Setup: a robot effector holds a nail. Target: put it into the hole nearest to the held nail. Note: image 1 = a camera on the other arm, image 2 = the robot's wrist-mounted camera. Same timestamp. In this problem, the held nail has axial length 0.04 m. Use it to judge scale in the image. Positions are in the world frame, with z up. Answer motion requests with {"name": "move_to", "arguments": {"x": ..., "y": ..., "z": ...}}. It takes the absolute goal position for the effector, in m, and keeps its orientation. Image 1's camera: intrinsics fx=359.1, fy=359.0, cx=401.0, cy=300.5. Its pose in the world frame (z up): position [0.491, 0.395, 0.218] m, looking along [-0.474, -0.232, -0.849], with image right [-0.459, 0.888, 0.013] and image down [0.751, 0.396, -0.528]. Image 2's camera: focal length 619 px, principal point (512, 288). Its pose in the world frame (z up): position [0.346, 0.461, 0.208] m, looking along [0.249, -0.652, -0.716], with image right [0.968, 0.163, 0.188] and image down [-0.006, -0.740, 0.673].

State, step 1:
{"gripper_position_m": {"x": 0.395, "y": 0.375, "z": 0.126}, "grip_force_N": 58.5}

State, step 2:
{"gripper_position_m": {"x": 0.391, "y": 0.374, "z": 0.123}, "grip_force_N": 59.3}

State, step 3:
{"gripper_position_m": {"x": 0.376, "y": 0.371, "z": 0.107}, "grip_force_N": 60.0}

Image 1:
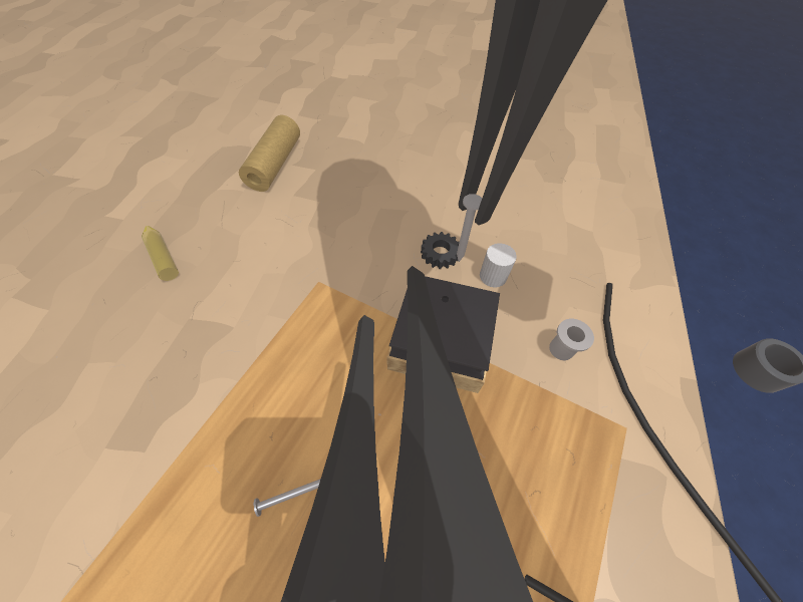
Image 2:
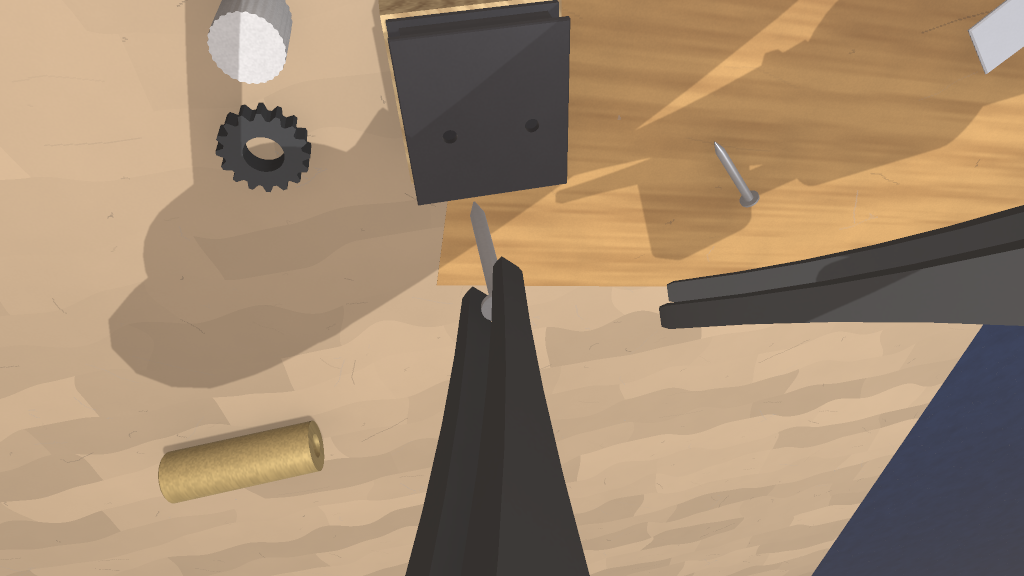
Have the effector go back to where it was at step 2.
{"name": "move_to", "arguments": {"x": 0.391, "y": 0.374, "z": 0.123}}
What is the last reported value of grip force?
60.0 N
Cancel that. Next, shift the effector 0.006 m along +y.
{"name": "move_to", "arguments": {"x": 0.376, "y": 0.377, "z": 0.107}}
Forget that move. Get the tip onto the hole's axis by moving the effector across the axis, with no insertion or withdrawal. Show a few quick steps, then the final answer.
Now at {"x": 0.376, "y": 0.371, "z": 0.107}
Move by {"x": -0.001, "y": -0.003, "z": 0.000}
x: 0.376 - 0.001 = 0.375
y: 0.371 - 0.003 = 0.368
z: 0.107 + 0.000 = 0.107
Final answer: {"name": "move_to", "arguments": {"x": 0.375, "y": 0.368, "z": 0.107}}
